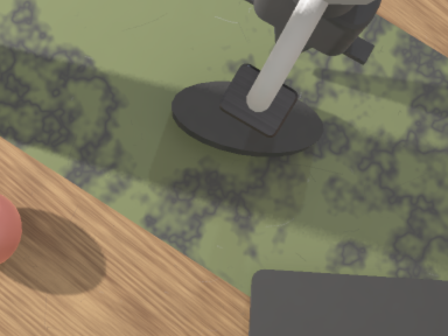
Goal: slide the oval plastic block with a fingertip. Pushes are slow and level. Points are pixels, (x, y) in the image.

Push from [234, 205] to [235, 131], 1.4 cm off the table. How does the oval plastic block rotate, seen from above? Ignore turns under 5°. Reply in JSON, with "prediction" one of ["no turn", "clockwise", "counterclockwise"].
{"prediction": "clockwise"}
